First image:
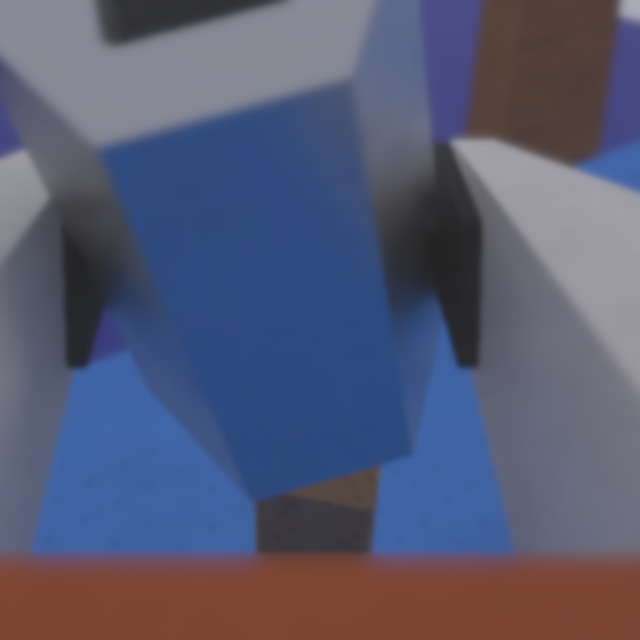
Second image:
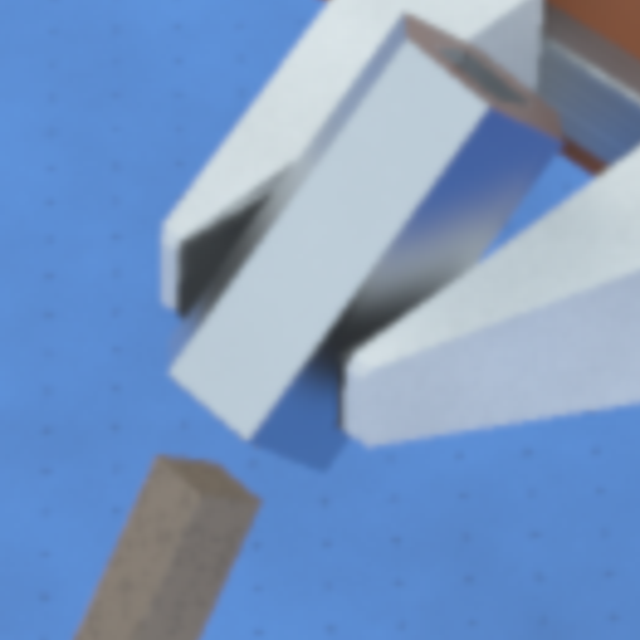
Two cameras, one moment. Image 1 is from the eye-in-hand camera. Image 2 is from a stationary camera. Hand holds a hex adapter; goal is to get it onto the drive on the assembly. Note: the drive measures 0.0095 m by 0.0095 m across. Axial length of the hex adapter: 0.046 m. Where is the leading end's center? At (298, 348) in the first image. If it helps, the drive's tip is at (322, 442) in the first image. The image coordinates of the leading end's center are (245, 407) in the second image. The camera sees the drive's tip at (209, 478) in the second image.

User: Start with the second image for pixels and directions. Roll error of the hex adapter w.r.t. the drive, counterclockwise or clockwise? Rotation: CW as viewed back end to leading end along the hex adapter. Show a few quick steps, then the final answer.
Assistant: Across its leading end, its midline runs from (171, 345) to (319, 470)
Matched to the drive, that would run from (194, 350) to (296, 466)
So it's rolled about 23° counterclockwise
Answer: Counterclockwise
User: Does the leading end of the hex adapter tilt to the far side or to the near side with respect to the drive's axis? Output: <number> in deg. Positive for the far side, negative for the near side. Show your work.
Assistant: If it were straight, the hex adapter would be seen about 73° from end-on
It's seen about 75° from end-on
Its back end leans 75 - 73 = 2° to the far side, so its leading end points to the near side
Answer: -2
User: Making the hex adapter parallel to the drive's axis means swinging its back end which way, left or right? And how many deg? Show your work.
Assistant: Leading end at (245, 407)
30 mm back along its center line: (401, 190)
If it were straight, that would be at (354, 165)
The difference has a component of 53.5 px right
At about 9.24 px/mm, that's 53.5 / 9.24 = 5.8 mm
Its back end leans asin(5.8 / 30) = 11° that way, so its leading end points left
Answer: Left, 11°
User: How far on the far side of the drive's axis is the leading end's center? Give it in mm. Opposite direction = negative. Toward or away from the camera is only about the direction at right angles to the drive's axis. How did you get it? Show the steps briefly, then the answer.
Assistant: The second image: leading end at (245, 407), drive at (209, 478)
The first image: leading end at (298, 348), drive at (322, 442)
Let g be the gap along the axis, d the offset away from the second image's camera, and s the offset to the right in the second image
s ≈ 0.4 mm
In the second image it looks 8.6 mm out along the axis: 0.95 g + 0.31 d = 8.6
In the first image it looks 6.6 mm out along the axis: 0.49 g - 0.68 d - 0.55 s = 6.6
Solving: g = 10.0 mm, d = -2.8 mm
Answer: -2.8
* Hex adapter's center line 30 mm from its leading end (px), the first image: (234, 126)
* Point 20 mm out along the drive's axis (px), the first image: (329, 293)
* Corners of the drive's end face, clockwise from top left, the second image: (153, 453), (217, 461), (265, 503), (200, 495)
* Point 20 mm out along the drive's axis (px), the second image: (281, 319)
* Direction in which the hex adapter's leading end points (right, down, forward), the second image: [-0.59, 0.80, 0.14]
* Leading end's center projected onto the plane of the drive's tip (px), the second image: (209, 487)
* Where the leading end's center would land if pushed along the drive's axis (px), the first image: (297, 417)
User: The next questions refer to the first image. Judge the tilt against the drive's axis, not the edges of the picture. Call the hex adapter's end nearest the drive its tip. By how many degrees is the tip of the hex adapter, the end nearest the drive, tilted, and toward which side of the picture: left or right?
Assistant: 8° to the right
